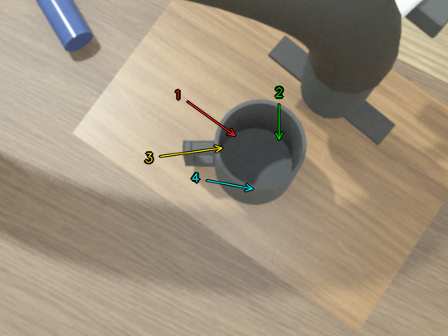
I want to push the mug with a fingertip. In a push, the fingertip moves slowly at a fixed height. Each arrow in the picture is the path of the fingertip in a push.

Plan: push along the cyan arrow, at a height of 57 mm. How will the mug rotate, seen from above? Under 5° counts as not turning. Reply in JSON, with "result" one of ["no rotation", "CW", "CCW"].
{"result": "CCW"}
